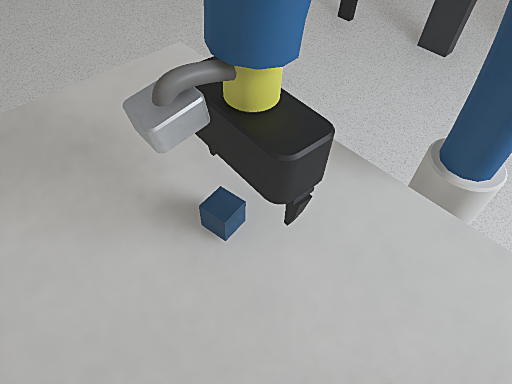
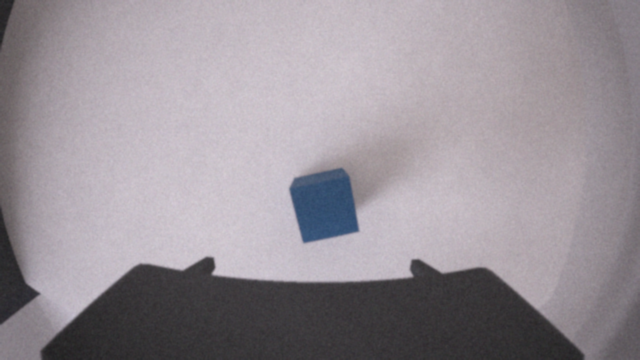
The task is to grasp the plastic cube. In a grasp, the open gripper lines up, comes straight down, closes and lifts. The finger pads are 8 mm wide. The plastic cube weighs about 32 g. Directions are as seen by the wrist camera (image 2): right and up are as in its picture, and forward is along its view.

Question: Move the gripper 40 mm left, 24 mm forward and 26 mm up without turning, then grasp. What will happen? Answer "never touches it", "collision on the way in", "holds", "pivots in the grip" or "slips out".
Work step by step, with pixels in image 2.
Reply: Open fingertips: [176, 209] and [337, 215]
Their height above the table: 17 mm
Way in: a finger hits the plastic cube at [345, 218].
Answer: collision on the way in

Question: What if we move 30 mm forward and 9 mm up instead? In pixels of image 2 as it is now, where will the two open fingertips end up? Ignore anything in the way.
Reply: [232, 234] and [395, 236]

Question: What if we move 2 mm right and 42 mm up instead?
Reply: [214, 187] and [417, 190]

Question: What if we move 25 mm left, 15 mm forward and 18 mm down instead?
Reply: [193, 276] and [360, 285]

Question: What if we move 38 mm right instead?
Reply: [281, 267] and [465, 257]

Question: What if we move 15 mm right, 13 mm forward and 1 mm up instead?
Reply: [246, 255] and [425, 253]

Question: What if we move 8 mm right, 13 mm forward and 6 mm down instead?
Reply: [237, 266] and [414, 265]

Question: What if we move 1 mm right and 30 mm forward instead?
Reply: [234, 248] and [395, 249]

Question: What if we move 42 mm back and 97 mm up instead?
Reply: [177, 55] and [444, 58]
